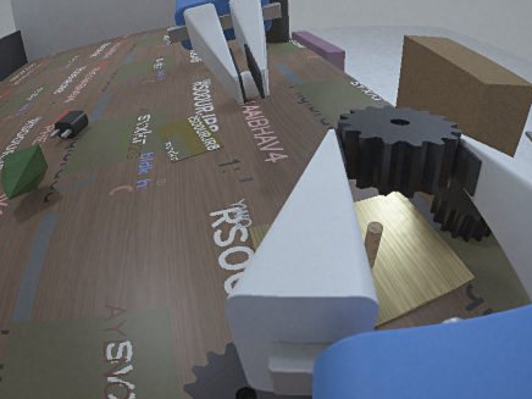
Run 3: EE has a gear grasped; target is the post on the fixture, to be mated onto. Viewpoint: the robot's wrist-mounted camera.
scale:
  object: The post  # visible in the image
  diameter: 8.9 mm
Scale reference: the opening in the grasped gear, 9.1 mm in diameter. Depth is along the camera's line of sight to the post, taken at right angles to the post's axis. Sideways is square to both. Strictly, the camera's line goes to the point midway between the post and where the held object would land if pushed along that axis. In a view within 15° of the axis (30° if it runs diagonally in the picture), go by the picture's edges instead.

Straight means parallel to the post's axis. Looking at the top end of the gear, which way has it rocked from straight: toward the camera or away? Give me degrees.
Away from the camera, 9°
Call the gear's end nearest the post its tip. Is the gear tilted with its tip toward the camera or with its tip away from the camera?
It's tilted 9° with its tip toward the camera.
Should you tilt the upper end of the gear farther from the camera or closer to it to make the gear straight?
closer
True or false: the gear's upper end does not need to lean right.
false
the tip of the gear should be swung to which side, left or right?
left
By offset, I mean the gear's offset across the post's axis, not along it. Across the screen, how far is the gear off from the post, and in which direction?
3.6 mm to the right
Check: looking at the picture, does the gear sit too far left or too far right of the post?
Too far right
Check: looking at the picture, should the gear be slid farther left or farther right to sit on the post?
Farther left
